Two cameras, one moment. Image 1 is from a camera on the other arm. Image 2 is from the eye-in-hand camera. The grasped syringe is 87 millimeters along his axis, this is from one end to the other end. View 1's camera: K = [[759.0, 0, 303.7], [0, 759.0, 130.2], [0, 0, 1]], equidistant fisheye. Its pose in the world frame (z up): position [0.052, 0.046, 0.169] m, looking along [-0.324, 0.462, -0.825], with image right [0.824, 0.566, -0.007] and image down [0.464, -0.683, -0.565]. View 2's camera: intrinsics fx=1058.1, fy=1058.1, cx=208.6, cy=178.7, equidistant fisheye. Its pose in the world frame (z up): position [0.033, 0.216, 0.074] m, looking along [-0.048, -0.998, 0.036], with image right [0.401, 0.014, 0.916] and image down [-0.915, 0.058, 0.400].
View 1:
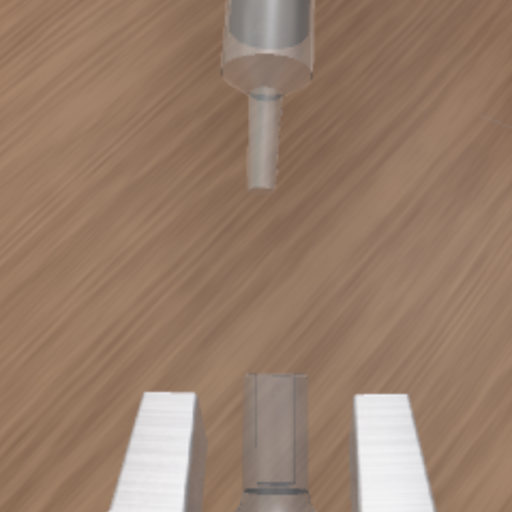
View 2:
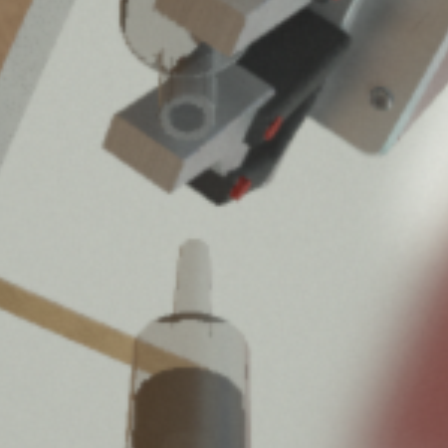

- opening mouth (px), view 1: [276, 374]
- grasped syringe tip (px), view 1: [261, 191]
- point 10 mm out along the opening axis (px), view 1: [276, 299]
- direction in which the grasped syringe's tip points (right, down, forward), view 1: [-0.02, 0.92, -0.38]
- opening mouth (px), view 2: [187, 117]
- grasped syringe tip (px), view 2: [194, 250]
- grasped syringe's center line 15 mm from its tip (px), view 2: [191, 337]
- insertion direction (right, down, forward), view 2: [-0.01, -0.64, 0.76]
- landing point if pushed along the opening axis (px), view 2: [193, 132]
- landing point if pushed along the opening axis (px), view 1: [259, 373]
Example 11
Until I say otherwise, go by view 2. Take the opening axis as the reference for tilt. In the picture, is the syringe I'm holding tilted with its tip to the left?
No
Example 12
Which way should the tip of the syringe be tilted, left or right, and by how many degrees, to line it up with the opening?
Left, 1.6 degrees
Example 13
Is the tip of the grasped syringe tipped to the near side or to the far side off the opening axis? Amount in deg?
1.9 degrees to the far side
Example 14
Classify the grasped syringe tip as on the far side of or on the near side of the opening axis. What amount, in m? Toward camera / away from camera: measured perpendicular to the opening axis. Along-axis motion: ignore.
0.003 m to the far side
